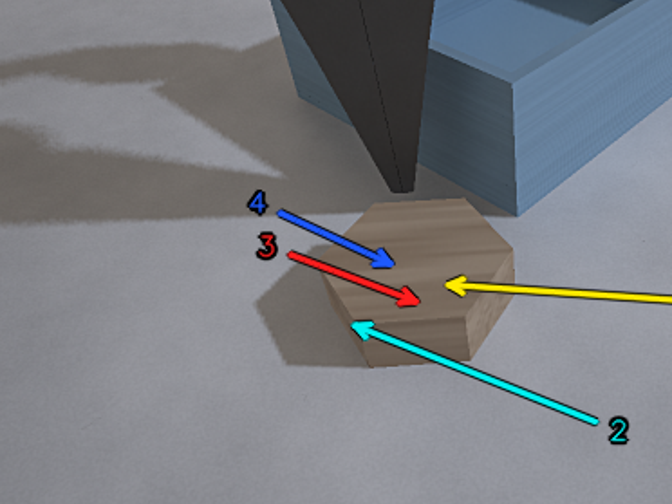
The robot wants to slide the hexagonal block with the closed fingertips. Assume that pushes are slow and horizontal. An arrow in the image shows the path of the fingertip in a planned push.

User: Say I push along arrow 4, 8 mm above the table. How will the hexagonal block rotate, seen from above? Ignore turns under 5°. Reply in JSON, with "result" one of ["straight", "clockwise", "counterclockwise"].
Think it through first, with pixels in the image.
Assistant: The push goes from (280, 213) to (390, 263).
In the image, it goes mostly right.
The center of mass is at (420, 278).
The push's line passes through the center of mass.
Pushing right, through the center of mass, slides it with almost no turn.
Answer: {"result": "straight"}
